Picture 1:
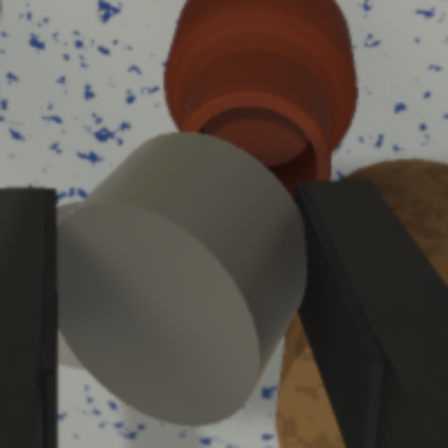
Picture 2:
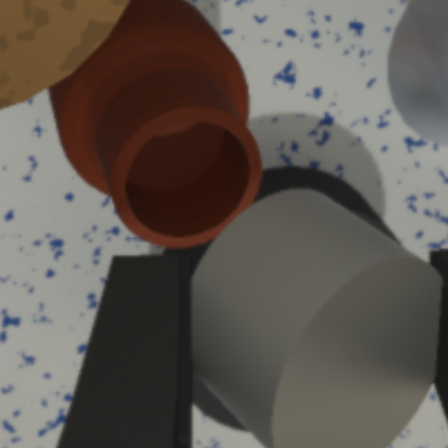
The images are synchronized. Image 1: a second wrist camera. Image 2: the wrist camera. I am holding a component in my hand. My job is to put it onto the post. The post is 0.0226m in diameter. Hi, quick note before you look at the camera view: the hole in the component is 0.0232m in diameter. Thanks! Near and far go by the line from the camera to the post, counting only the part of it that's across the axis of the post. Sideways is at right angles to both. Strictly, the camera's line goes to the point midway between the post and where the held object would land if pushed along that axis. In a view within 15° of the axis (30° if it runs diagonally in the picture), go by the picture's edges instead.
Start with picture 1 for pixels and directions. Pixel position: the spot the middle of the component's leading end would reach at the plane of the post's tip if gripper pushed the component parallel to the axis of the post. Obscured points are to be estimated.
x=221, y=137
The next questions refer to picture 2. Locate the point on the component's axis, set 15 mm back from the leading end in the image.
x=352, y=357
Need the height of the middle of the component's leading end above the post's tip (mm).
22 mm
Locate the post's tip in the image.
x=189, y=180
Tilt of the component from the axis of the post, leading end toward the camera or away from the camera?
toward
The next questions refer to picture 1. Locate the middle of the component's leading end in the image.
x=209, y=229
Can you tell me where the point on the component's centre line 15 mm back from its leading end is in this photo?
x=154, y=301
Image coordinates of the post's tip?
x=253, y=162
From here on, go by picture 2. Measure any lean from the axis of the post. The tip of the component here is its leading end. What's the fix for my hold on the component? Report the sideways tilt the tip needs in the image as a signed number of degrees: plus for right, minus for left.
17.4°
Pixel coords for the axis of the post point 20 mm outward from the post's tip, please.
x=228, y=260
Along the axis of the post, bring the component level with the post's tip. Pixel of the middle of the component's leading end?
x=220, y=197
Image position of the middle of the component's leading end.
x=269, y=287
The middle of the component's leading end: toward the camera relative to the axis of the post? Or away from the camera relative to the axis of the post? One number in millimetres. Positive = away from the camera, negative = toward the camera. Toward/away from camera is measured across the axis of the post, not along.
5
